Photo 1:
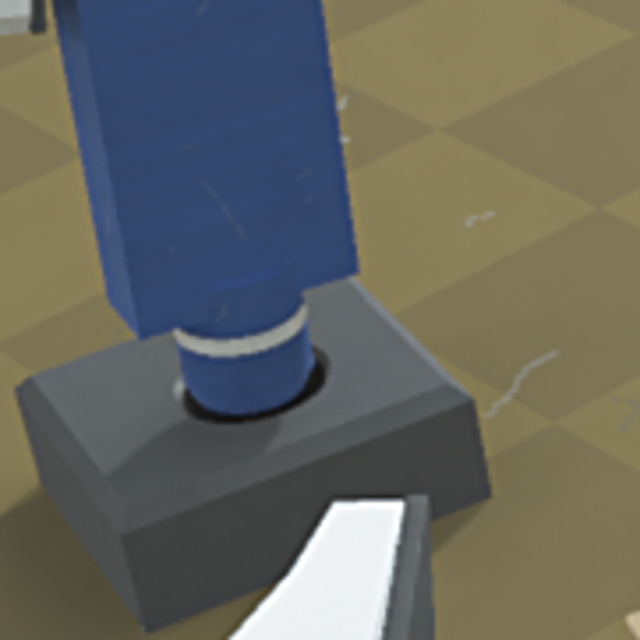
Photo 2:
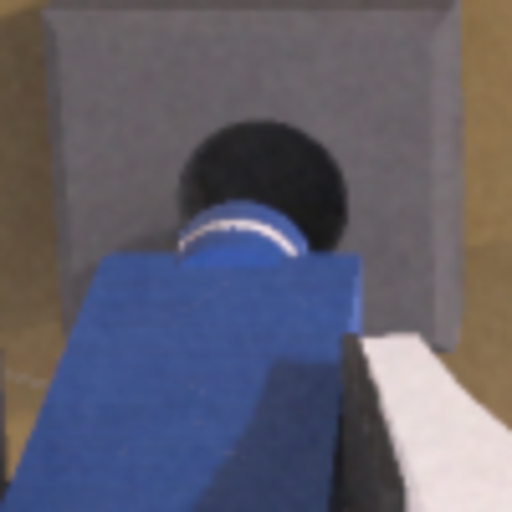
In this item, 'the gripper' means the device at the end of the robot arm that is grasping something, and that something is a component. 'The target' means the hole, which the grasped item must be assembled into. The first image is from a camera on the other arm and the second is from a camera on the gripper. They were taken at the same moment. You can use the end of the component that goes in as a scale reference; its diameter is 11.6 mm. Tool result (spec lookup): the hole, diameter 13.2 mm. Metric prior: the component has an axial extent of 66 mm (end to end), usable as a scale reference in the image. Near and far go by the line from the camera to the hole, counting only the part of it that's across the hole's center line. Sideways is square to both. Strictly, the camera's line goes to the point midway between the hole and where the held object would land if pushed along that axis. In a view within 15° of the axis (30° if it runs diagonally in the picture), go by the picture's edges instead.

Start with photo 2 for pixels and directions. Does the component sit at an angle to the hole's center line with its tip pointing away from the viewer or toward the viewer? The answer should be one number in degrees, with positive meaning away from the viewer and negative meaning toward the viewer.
+1

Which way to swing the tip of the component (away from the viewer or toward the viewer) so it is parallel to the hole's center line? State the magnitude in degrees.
1° toward

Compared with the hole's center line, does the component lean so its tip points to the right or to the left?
Left

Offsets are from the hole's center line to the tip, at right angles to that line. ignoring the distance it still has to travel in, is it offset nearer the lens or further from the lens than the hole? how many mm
further from the lens, 4.6 mm

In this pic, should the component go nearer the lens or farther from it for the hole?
Nearer

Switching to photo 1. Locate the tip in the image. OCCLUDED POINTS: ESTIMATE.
(250, 384)

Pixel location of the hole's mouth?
(252, 379)

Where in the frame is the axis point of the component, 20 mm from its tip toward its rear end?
(216, 182)

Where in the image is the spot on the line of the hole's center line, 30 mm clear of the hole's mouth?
(183, 82)

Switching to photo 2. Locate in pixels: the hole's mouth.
(262, 203)

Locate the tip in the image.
(243, 262)

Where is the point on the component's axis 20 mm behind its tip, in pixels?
(220, 350)

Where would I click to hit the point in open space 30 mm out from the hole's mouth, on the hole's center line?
(205, 334)

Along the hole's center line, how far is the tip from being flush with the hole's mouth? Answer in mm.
2.3 mm

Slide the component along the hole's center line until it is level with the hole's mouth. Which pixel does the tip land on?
(247, 252)

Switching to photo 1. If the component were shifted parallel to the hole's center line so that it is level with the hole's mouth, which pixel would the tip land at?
(255, 406)
